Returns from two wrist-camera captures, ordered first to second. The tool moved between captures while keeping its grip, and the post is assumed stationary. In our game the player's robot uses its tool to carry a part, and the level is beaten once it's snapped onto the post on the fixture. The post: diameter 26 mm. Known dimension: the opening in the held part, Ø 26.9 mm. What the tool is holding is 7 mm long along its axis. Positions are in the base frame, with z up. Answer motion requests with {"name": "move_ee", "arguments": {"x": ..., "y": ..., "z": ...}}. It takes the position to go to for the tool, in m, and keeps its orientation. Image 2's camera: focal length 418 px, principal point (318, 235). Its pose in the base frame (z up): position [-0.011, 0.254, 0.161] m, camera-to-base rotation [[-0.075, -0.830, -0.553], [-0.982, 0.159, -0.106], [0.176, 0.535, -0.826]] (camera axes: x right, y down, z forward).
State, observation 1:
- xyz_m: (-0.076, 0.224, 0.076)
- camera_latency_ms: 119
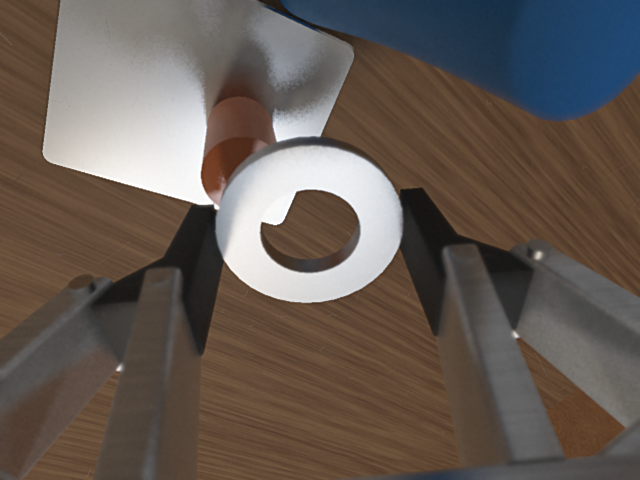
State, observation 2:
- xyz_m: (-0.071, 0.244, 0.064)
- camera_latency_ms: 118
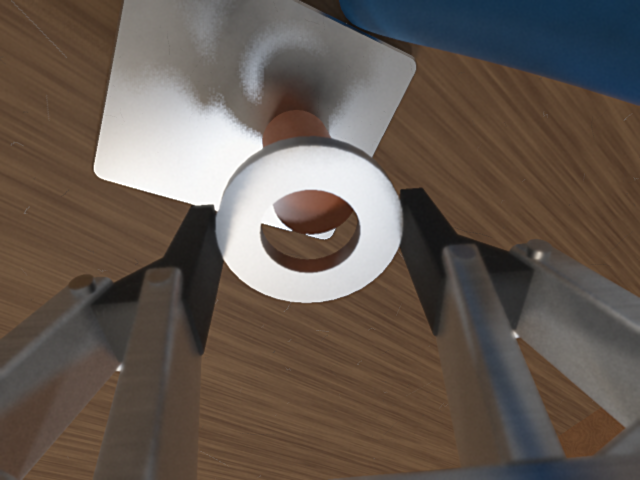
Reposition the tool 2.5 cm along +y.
{"name": "move_ee", "arguments": {"x": -0.071, "y": 0.269, "z": 0.064}}
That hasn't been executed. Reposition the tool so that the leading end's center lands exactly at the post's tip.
{"name": "move_ee", "arguments": {"x": -0.070, "y": 0.240, "z": 0.054}}
